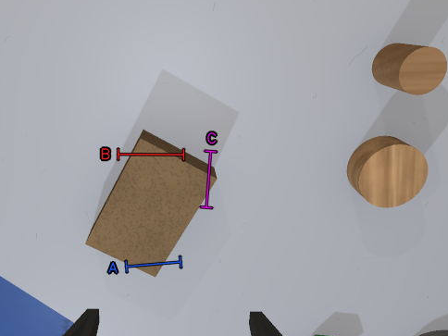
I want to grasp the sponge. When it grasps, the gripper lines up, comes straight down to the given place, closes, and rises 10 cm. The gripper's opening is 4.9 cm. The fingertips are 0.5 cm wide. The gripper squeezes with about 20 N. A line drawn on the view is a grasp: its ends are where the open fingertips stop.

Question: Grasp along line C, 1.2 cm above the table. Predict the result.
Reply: It slips out as the fingers close.
